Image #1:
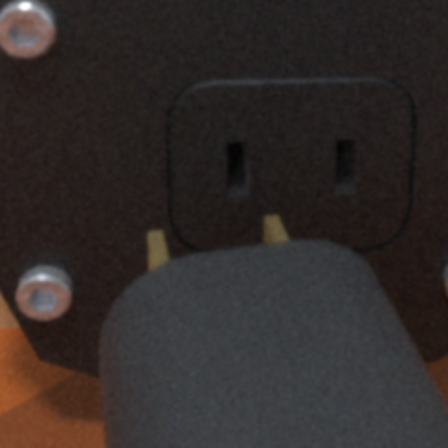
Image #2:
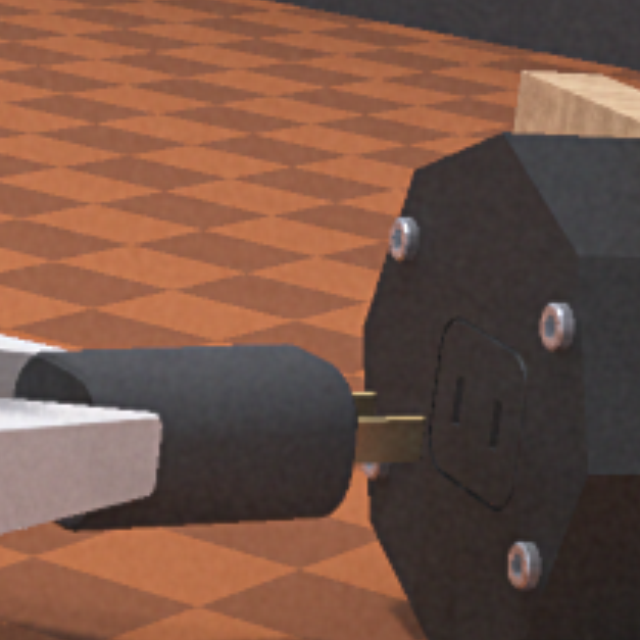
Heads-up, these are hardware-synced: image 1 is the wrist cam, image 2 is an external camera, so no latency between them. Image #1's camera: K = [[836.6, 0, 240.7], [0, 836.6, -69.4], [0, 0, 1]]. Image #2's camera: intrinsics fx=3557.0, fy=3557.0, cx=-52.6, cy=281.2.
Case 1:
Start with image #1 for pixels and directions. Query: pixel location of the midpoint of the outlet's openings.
(291, 168)

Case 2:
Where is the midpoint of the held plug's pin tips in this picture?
(213, 246)

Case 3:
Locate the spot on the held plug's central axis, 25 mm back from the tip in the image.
(270, 435)

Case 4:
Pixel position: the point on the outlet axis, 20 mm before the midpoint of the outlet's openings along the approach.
(313, 282)

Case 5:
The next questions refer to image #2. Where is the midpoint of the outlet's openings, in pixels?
(476, 413)

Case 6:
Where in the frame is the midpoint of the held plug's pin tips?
(396, 426)

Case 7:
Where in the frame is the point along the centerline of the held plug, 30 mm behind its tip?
(218, 433)

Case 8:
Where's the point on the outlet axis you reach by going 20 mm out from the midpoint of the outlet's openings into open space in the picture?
(346, 410)

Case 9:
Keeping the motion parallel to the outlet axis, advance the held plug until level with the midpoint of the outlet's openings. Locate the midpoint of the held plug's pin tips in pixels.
(445, 427)

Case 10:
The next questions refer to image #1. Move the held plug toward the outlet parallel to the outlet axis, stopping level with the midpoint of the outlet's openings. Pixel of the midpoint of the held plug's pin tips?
(212, 206)

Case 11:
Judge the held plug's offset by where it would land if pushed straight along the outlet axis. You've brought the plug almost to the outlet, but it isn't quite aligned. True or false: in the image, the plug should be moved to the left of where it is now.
False

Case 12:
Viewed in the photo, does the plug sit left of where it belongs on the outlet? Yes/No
Yes

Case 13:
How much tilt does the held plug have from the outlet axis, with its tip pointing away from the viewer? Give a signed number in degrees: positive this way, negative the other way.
-1

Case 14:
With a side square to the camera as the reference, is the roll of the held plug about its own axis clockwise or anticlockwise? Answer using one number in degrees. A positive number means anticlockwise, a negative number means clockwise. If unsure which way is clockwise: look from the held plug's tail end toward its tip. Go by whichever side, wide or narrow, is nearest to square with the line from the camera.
-14

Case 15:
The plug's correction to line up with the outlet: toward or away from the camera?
Toward

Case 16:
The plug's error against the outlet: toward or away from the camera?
Away
